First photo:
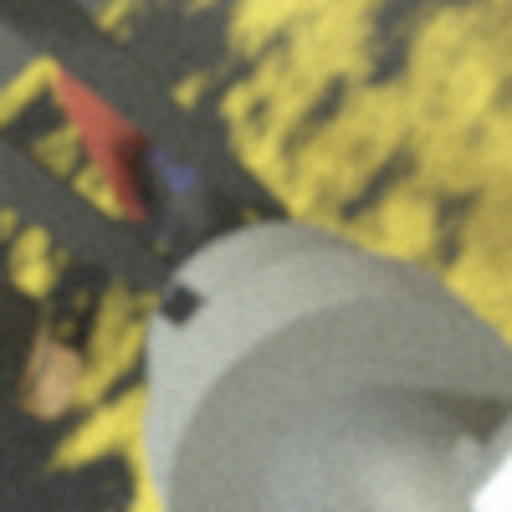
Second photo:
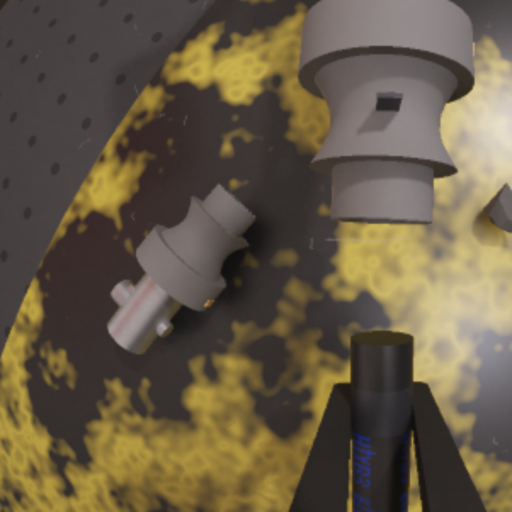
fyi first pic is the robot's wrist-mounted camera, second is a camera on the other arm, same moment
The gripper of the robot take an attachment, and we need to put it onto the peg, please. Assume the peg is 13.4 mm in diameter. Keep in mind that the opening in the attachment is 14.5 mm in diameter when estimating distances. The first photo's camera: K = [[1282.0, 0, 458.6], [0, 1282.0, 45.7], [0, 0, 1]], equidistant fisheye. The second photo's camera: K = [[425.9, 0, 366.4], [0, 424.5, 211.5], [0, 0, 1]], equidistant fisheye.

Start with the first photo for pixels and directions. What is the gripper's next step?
Swing the attachment's tail end 2° toward the top of the picture, pivoting on its leading end. Move the attachment 2.9 mm to the right and 2.9 mm toward the bottom of the picture. Then push it straight on.
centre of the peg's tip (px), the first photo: [232, 270]
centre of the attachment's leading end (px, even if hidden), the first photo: [256, 313]
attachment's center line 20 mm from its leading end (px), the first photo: [301, 383]
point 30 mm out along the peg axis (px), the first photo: [293, 349]
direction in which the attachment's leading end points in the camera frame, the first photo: [-0.38, -0.19, 0.91]
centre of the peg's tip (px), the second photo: [382, 337]
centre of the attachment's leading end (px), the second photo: [381, 222]
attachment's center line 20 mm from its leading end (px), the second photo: [384, 124]
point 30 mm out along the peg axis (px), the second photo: [382, 195]
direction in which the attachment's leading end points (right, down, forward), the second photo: [-0.04, 1.00, -0.07]
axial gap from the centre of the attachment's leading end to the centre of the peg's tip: 24.4 mm
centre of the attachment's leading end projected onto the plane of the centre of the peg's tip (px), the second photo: [381, 342]
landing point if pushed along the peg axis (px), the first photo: [211, 252]
